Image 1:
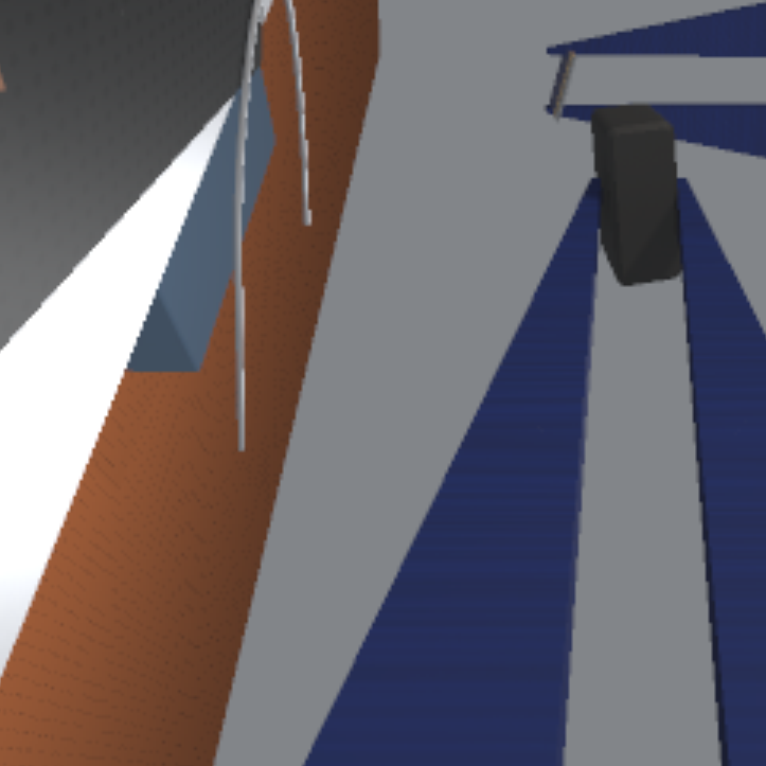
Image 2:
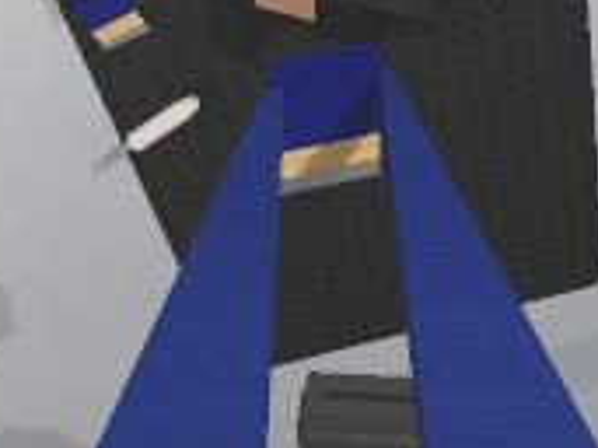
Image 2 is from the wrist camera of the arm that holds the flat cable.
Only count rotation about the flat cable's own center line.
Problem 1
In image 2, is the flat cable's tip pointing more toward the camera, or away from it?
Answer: away
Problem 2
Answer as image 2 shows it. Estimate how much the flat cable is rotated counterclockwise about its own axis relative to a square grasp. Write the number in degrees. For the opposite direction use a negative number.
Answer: +14
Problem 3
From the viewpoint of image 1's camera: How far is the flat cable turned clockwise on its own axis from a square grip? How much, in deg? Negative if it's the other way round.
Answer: +14
